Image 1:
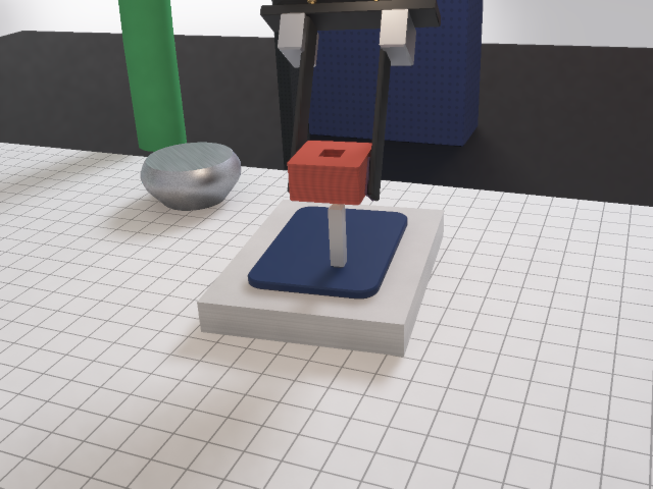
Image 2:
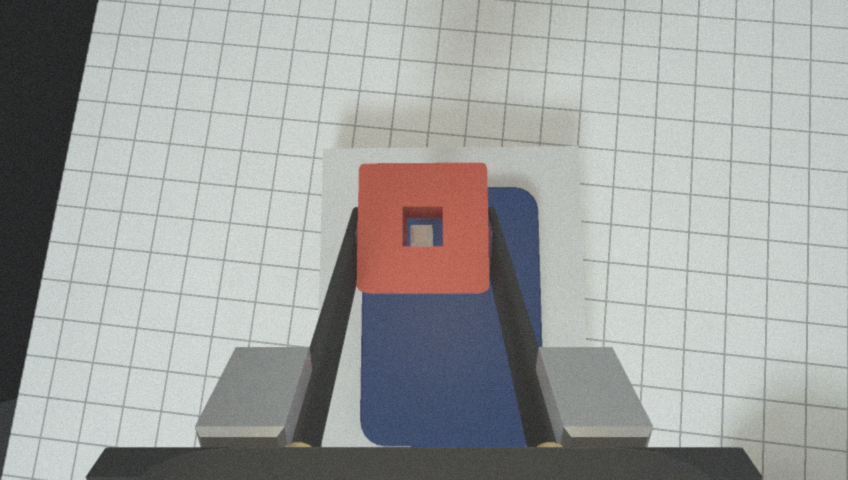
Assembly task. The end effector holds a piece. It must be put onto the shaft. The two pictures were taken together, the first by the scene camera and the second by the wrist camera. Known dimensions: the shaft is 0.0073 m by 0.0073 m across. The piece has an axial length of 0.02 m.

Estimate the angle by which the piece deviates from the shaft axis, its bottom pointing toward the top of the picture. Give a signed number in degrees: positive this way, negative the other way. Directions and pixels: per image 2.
0
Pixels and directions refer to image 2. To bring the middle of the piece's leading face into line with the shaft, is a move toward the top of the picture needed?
yes
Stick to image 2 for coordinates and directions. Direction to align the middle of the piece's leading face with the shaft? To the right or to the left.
left
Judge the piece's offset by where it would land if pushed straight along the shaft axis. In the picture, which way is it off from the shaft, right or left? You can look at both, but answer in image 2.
right
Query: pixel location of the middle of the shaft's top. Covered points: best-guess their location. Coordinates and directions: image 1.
(336, 204)
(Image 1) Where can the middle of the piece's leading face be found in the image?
(333, 189)
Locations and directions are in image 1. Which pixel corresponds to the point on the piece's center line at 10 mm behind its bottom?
(332, 171)
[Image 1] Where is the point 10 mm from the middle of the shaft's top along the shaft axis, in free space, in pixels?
(335, 186)
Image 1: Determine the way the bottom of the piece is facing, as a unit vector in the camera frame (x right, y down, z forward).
[0.05, 0.90, 0.44]
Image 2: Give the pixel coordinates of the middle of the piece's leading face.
(424, 236)
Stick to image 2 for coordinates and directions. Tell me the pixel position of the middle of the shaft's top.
(420, 235)
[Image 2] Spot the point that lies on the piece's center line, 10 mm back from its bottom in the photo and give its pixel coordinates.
(423, 231)
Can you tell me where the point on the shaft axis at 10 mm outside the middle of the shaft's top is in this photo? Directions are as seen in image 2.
(419, 230)
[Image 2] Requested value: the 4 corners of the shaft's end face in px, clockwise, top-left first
(414, 229), (427, 229), (427, 241), (414, 241)
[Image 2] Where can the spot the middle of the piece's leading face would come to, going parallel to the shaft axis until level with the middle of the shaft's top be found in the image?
(425, 239)
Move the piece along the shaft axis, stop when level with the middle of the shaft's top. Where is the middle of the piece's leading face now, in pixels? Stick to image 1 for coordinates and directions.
(334, 203)
